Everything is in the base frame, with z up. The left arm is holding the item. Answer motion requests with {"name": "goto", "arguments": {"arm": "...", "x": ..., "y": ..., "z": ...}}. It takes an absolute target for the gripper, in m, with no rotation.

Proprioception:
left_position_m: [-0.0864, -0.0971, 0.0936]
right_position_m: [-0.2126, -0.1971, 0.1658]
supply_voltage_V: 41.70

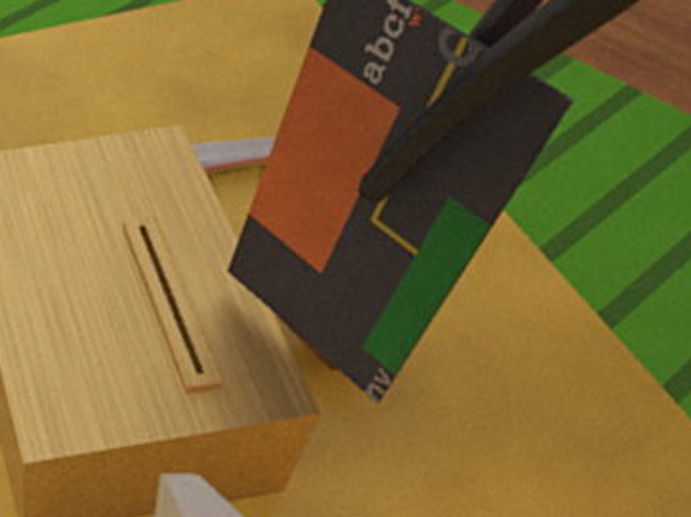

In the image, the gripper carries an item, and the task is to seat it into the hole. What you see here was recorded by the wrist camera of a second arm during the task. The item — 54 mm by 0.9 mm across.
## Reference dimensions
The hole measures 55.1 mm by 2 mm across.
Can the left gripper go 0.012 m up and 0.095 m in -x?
{"name": "goto", "arguments": {"arm": "left", "x": -0.1814, "y": -0.0971, "z": 0.1056}}

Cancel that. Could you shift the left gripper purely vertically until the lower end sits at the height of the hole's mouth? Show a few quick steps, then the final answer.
Now at [-0.0864, -0.0971, 0.0936]
Move by [0.0000, 0.0000, -0.0015]
x: -0.0864 + 0.0000 = -0.0864
y: -0.0971 + 0.0000 = -0.0971
z: 0.0936 - 0.0015 = 0.0921
So: {"name": "goto", "arguments": {"arm": "left", "x": -0.0864, "y": -0.0971, "z": 0.0921}}
